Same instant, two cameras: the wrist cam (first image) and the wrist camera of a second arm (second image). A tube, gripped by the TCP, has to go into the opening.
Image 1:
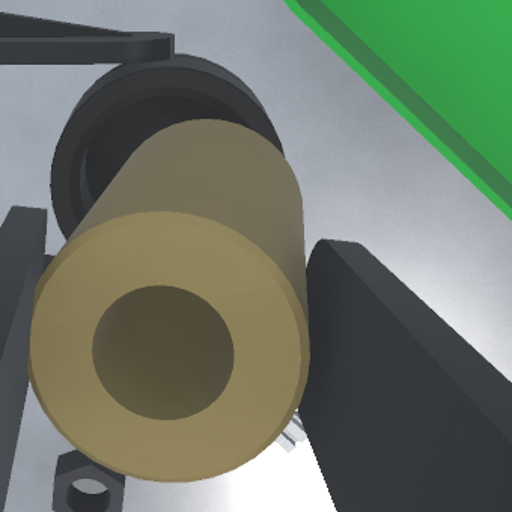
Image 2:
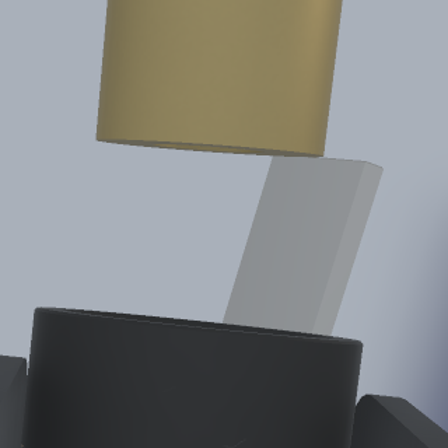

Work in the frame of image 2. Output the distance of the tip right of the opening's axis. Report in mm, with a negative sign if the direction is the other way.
-1

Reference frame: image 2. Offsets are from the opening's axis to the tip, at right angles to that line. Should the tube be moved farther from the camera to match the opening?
No

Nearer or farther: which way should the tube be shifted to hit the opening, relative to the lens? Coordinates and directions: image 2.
Nearer

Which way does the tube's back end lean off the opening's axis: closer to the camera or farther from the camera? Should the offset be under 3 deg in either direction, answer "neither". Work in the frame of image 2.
Closer

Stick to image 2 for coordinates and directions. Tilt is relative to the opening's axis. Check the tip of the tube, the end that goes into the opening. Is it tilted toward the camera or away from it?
Away from it
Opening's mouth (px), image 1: (167, 185)
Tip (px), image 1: (206, 213)
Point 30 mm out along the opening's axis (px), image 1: (167, 223)
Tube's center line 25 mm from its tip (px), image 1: (194, 248)
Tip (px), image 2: (208, 148)
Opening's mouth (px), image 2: (195, 323)
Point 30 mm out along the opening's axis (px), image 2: (220, 108)
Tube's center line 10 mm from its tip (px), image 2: (215, 77)
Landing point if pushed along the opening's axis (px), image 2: (188, 321)
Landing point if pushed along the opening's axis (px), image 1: (201, 182)
